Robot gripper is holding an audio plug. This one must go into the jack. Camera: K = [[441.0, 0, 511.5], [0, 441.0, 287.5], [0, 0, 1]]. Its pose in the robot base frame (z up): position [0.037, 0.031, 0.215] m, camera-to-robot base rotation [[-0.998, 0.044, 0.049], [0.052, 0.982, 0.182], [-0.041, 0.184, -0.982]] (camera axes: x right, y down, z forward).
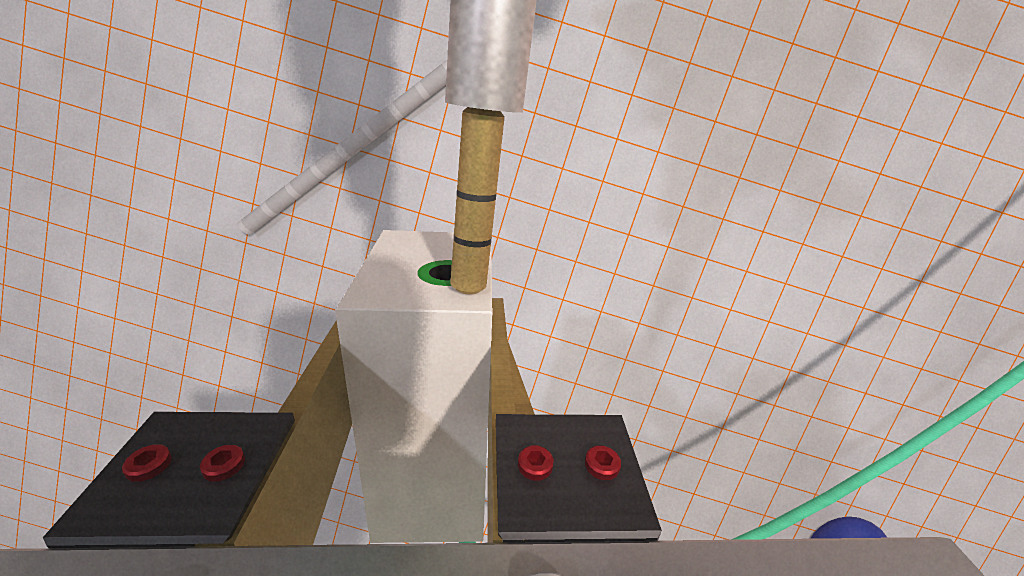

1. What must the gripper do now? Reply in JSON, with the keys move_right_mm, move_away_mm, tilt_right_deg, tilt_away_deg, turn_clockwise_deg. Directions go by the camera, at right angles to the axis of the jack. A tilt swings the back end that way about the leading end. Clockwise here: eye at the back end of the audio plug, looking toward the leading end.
{"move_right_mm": -3.8, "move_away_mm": 7.4, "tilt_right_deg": -4, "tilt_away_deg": -2, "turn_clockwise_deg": 0}

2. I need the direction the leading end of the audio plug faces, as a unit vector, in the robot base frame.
[0.18, 0.95, -0.24]

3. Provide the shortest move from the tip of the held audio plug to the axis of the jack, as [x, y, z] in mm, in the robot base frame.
[4.7, -2.5, -6.4]

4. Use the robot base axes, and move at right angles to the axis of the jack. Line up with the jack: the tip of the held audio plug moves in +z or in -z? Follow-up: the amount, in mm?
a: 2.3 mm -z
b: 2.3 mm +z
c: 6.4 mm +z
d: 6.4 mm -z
d
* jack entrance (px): [447, 272]
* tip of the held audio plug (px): [468, 288]
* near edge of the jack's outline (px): [446, 280]
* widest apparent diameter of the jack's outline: 37 px
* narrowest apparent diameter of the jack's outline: 16 px
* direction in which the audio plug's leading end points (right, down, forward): [-0.12, 0.90, 0.41]
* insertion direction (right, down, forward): [-0.05, 0.89, 0.46]
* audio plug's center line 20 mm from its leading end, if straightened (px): [469, 175]
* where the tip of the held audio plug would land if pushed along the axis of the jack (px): [468, 290]
